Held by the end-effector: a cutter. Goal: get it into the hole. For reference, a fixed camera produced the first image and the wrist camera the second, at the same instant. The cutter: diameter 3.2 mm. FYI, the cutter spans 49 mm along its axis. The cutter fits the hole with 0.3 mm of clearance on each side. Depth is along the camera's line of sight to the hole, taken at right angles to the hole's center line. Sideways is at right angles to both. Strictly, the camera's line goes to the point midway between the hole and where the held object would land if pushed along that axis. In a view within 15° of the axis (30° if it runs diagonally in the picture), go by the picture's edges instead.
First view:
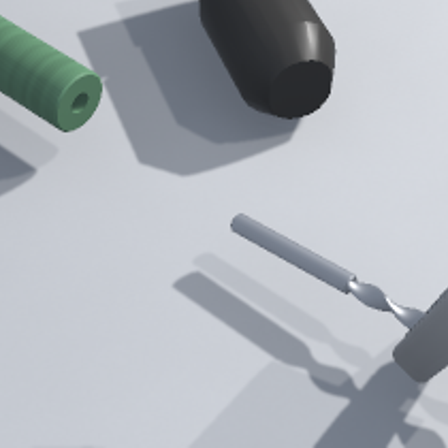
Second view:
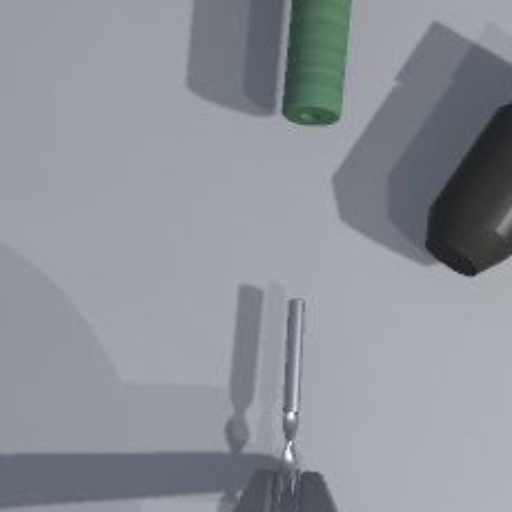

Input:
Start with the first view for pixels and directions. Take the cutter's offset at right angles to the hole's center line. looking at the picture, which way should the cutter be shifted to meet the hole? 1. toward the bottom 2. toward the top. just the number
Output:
2
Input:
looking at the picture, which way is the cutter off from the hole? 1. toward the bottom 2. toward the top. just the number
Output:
1
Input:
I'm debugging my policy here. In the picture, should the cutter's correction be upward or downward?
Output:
Upward
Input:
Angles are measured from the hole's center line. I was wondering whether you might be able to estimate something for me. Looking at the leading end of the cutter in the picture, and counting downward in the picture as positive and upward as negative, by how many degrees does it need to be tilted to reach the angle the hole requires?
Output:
-3.2°
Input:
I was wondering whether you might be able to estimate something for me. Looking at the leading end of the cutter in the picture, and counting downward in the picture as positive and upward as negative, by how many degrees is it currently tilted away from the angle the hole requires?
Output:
+3.2°
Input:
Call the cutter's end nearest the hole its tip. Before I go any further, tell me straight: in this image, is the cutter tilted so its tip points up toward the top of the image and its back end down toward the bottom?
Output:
No
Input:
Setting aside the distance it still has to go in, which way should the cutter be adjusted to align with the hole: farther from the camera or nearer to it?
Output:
Nearer
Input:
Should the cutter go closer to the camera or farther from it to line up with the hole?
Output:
Closer
